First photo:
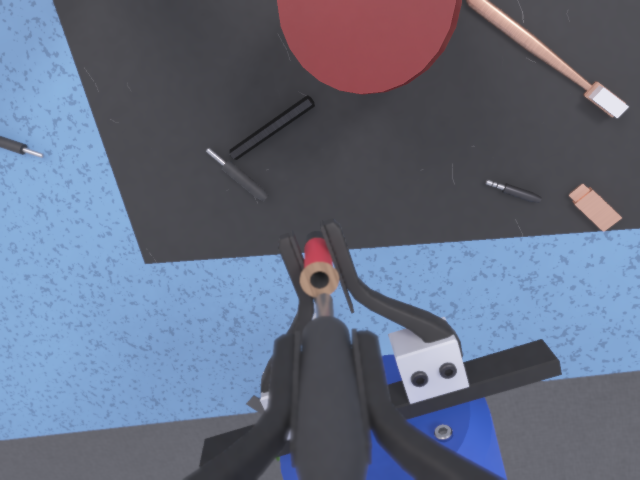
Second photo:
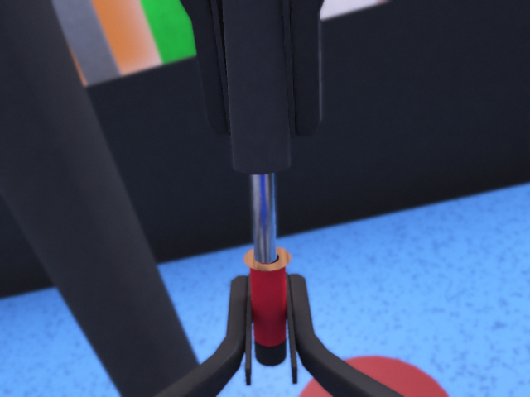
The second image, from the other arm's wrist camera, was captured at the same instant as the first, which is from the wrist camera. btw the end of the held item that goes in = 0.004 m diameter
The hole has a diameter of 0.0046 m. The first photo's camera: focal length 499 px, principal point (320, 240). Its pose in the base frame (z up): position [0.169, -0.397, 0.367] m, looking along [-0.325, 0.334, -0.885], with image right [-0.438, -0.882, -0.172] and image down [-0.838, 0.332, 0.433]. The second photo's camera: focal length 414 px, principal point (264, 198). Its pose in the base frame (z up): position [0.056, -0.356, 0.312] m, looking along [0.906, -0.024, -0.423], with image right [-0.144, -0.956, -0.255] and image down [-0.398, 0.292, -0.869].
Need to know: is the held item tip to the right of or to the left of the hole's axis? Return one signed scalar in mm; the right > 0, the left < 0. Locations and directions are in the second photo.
-0.3
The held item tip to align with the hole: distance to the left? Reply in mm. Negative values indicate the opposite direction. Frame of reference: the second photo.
-0.3
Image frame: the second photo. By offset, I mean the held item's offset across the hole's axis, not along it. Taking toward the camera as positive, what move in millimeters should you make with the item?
-4.3 mm
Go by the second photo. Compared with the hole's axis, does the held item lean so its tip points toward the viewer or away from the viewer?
toward
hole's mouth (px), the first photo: (319, 279)
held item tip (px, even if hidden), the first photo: (324, 300)
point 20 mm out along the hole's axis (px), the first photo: (322, 323)
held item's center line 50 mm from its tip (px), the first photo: (331, 451)
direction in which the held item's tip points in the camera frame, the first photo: [-0.01, -0.30, 0.95]
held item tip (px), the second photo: (265, 260)
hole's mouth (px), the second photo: (267, 257)
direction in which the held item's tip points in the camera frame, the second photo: [0.04, 0.93, 0.36]
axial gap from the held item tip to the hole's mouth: 2.1 mm
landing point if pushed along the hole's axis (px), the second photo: (266, 270)
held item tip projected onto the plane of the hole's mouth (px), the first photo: (323, 295)
